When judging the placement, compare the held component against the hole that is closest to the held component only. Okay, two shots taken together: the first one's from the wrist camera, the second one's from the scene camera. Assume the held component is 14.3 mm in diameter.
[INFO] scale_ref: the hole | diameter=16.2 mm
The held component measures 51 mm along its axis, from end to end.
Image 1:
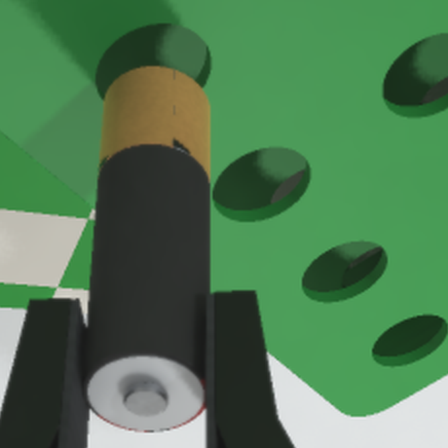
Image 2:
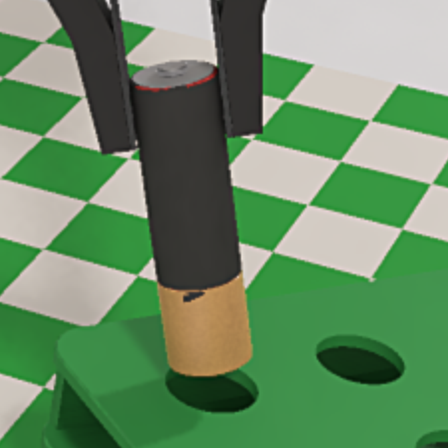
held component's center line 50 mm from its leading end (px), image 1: [146, 395]
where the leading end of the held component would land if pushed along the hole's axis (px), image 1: [145, 79]
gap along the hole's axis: 5.9 mm
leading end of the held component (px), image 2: [210, 358]
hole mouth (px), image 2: [211, 386]
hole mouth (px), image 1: [154, 72]
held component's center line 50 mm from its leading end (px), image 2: [173, 73]
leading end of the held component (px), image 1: [157, 109]

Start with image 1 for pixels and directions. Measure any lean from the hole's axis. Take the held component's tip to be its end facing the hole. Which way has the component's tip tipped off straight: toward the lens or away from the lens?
Away from the lens, by 10°.

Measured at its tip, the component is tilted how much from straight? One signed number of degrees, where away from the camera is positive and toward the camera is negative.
+10°
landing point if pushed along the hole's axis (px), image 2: [204, 387]

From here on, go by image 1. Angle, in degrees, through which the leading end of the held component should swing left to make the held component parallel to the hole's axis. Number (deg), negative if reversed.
14

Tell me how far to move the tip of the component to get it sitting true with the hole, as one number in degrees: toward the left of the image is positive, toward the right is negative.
14°
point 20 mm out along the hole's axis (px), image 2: [231, 285]

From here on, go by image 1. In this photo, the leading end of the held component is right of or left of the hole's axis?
left

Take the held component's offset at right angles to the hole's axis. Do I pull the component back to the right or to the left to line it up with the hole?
right

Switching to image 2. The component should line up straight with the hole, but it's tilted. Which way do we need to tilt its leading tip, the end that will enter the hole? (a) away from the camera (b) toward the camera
a

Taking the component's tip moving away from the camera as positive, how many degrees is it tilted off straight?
-5°
